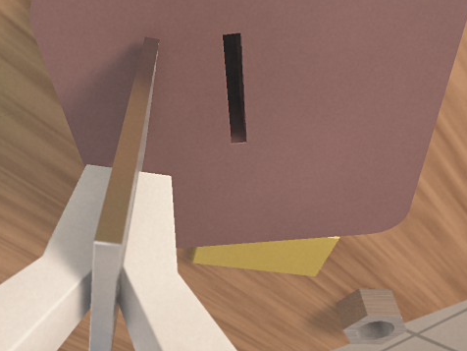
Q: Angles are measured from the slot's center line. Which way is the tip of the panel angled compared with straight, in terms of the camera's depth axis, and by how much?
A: Away from the camera, 2.8°

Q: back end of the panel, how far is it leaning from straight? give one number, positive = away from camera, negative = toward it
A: -2.8°

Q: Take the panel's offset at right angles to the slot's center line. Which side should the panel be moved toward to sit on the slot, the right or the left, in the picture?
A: right

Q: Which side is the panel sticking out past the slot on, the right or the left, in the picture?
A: left

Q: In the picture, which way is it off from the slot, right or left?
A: left

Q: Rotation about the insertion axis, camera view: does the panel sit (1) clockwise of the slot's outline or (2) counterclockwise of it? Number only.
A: 1

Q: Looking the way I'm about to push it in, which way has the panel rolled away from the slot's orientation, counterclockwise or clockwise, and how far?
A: Clockwise, 16.7°.

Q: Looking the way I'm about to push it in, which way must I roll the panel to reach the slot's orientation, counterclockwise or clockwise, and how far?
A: Counterclockwise, 16.7°.
